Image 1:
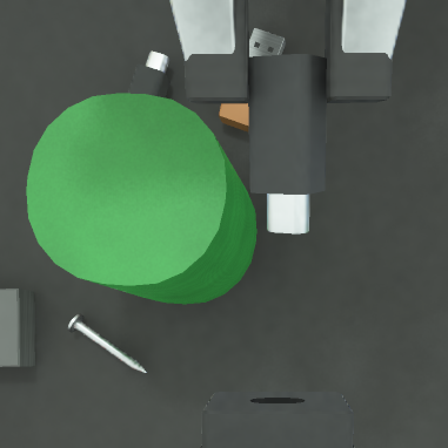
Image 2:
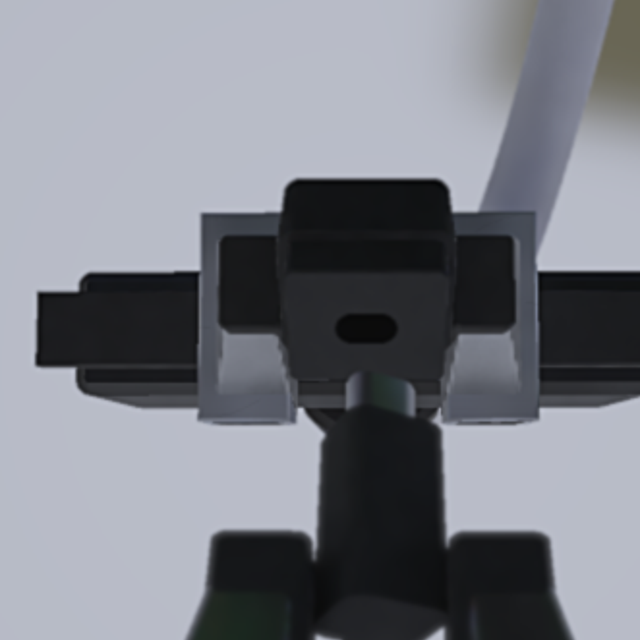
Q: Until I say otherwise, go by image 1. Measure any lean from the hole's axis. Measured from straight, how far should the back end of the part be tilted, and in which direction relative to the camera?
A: 14°, away from the camera

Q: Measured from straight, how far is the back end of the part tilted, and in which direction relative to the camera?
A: 14°, toward the camera

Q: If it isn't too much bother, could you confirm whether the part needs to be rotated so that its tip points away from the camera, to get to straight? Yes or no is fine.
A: No

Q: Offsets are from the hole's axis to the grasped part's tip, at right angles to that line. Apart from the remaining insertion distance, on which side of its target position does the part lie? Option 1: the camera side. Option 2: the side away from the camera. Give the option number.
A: 2

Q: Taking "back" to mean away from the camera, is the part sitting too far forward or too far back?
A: too far back

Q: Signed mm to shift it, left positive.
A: 1.8 mm
